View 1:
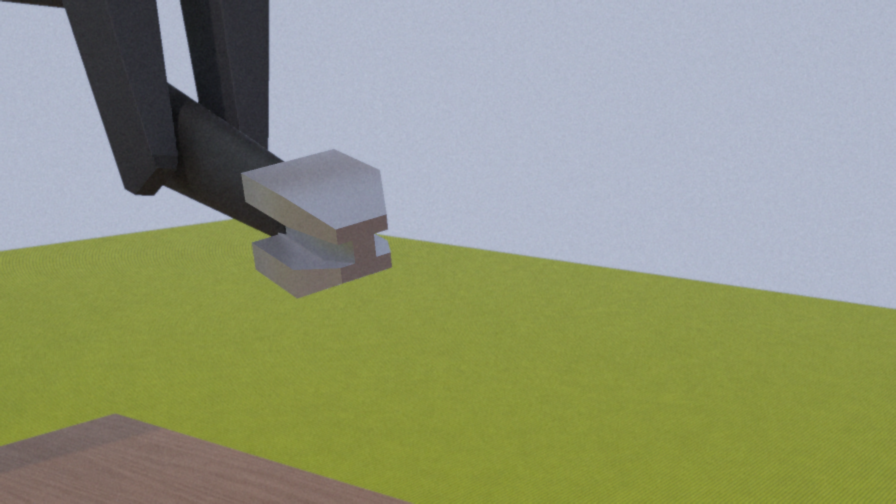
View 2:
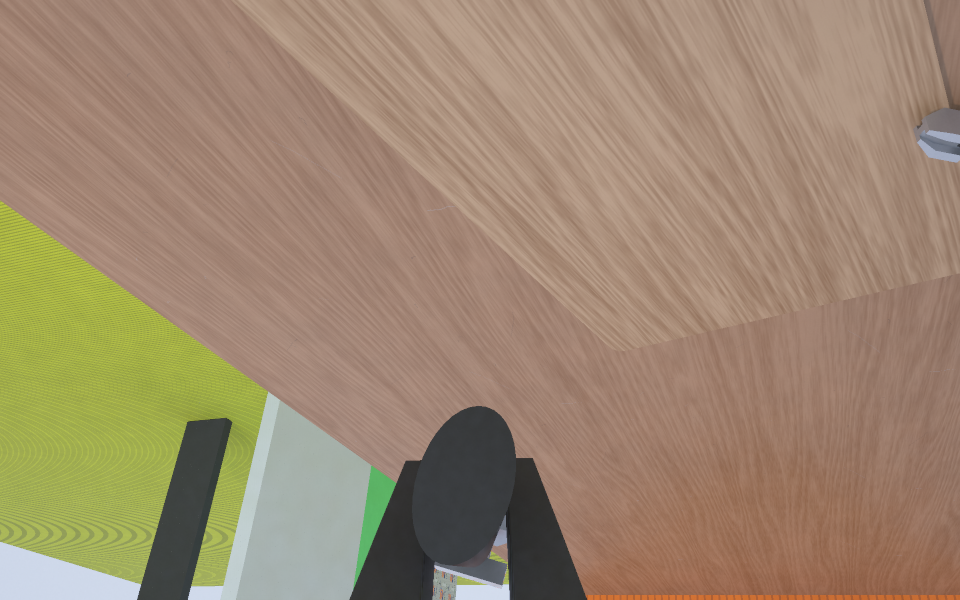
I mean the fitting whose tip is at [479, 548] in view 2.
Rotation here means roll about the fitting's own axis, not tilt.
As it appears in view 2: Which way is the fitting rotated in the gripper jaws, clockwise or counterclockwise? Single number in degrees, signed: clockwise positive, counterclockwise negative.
17
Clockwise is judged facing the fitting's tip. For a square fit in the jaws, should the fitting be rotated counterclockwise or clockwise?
clockwise
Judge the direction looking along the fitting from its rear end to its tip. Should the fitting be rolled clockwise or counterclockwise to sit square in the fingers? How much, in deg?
17° counterclockwise
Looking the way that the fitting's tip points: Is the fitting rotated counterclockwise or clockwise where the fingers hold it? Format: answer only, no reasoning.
clockwise
